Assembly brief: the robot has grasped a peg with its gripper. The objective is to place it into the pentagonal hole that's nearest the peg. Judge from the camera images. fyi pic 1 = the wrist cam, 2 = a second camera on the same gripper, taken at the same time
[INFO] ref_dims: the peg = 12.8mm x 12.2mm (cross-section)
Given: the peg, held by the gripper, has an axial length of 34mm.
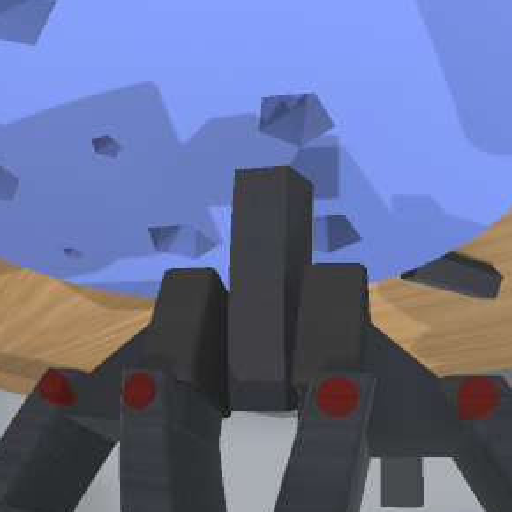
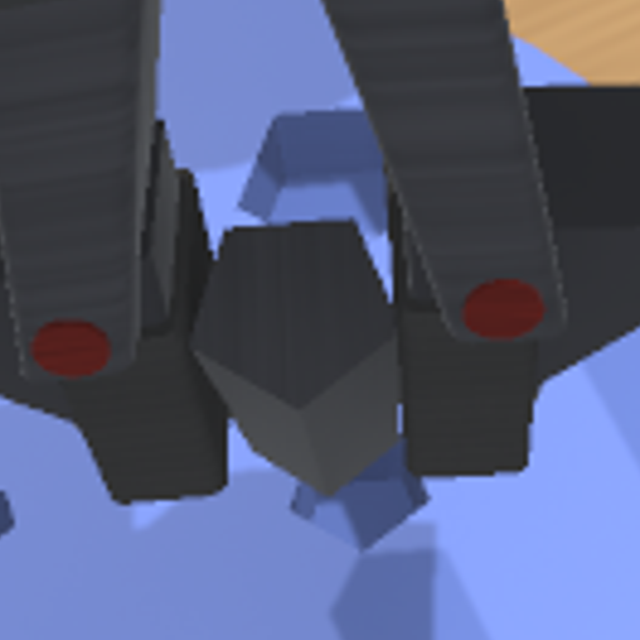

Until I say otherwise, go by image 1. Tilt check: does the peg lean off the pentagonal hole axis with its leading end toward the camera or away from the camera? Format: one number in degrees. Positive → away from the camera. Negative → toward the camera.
-14
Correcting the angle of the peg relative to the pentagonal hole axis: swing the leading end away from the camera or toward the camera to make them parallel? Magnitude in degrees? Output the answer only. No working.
away, 14 degrees
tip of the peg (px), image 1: (270, 181)
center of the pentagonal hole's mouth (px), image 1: (294, 119)
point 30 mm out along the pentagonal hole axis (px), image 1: (273, 278)
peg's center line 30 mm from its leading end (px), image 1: (267, 380)
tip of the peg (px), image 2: (324, 423)
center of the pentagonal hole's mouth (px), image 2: (358, 484)
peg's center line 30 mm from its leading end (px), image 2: (298, 323)
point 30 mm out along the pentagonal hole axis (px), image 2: (337, 322)
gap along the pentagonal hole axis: 13.4 mm
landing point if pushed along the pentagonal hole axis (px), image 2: (335, 485)
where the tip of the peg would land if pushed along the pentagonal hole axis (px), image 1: (281, 120)
